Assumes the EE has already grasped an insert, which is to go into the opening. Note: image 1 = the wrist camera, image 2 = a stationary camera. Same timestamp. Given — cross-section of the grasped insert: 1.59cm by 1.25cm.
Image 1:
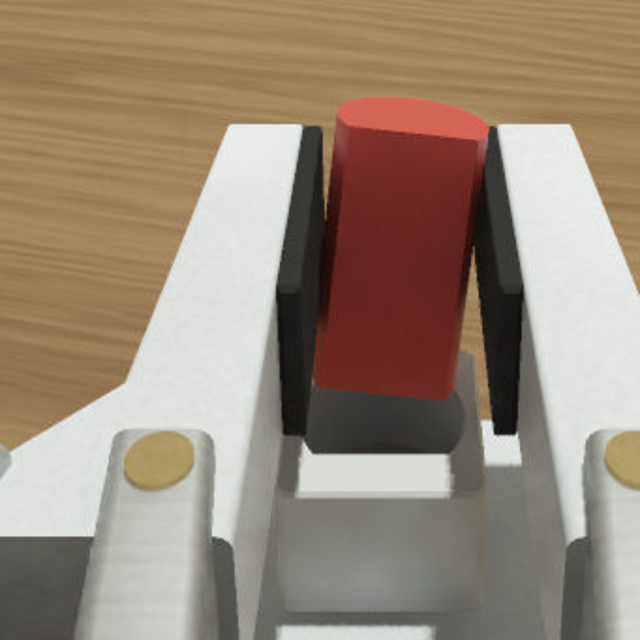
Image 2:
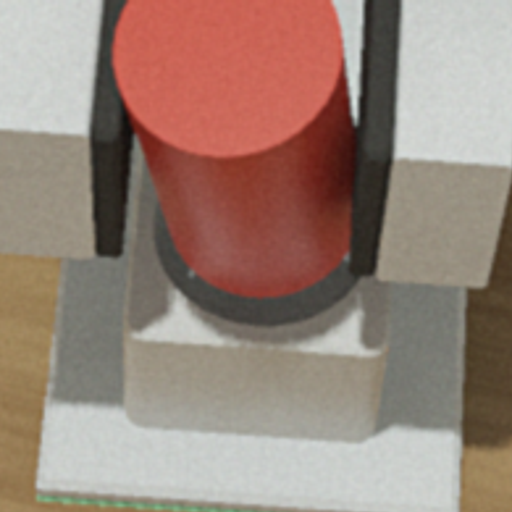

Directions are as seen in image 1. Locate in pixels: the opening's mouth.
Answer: (382, 415)
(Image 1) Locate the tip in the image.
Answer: (382, 371)
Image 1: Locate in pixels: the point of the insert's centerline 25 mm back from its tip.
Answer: (409, 150)
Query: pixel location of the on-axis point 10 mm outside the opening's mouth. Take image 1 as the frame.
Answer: (381, 339)
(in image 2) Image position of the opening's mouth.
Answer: (263, 230)
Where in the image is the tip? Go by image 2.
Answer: (265, 203)
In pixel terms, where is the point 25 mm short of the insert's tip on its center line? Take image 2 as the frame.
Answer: (233, 69)
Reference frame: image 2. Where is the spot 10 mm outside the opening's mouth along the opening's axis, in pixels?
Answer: (268, 161)
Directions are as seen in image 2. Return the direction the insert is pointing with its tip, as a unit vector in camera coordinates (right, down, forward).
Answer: [0.09, 0.21, 0.97]
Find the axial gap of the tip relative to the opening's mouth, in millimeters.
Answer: 5 mm
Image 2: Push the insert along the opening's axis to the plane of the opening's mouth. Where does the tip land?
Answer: (262, 238)
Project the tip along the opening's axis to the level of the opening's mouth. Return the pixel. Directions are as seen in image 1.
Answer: (382, 410)
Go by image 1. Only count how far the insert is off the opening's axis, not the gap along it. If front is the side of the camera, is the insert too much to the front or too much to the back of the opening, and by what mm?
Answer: Too much to the back, 1 mm.
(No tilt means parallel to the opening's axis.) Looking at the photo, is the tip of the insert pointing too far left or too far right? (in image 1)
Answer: It's pointing too far left.
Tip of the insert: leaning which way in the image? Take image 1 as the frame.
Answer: Left
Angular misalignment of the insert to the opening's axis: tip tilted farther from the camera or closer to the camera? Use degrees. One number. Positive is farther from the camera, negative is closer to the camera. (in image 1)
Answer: -11.0
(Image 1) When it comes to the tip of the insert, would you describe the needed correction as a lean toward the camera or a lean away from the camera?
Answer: Away
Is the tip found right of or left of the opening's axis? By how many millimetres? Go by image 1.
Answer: 0 mm
